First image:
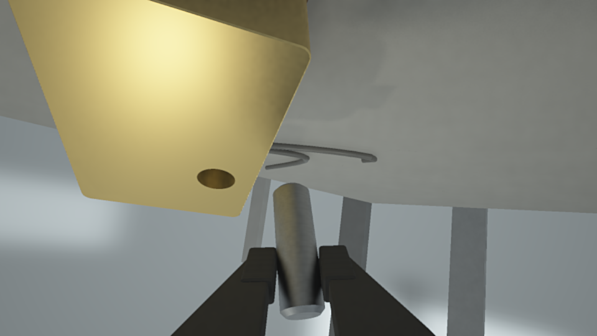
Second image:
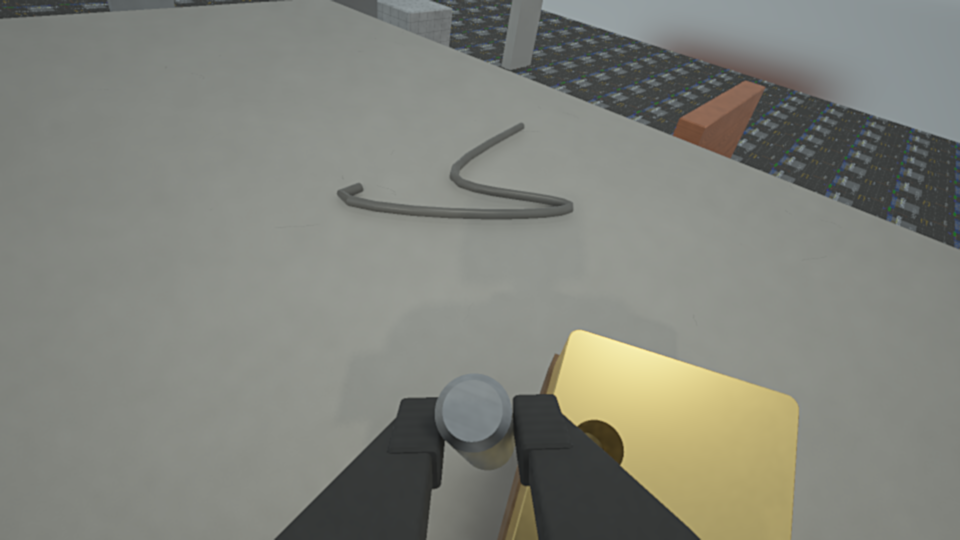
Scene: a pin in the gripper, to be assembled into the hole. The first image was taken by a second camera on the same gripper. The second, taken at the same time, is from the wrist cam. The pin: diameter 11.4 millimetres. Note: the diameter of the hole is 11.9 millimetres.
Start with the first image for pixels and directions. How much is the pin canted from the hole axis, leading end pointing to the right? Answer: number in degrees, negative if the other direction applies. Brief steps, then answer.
Leading end at (290, 190)
30 mm back along its center line: (300, 289)
If it were straight, that would be at (292, 289)
The difference has a component of 8.3 px to the right
At about 3.83 px/mm, that's 8.3 / 3.83 = 2.2 mm
Its tail end leans asin(2.2 / 30) = 4° that way, so its leading end points to the left
Answer: -4

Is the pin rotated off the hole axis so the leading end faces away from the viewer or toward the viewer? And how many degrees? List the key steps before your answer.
If it were straight, the pin would be seen about 59° from end-on
It's seen about 59° from end-on
Its tail end leans 59 - 59 = 0°
Answer: 0 degrees
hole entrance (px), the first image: (216, 179)
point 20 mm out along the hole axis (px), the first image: (207, 239)
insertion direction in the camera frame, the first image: [-0.03, -0.82, 0.58]
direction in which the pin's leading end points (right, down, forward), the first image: [-0.10, -0.81, 0.58]
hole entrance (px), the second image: (596, 447)
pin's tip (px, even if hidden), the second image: (488, 441)
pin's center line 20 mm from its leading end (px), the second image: (480, 427)
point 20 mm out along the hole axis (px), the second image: (619, 434)
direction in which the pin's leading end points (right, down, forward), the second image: [0.08, 0.43, 0.90]
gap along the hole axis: 3.9 mm
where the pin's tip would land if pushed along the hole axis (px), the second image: (487, 444)
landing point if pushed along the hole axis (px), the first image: (290, 179)

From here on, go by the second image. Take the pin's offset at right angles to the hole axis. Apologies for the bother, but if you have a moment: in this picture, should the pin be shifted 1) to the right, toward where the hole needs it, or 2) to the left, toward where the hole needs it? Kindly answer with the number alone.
1

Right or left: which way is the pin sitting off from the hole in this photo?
left
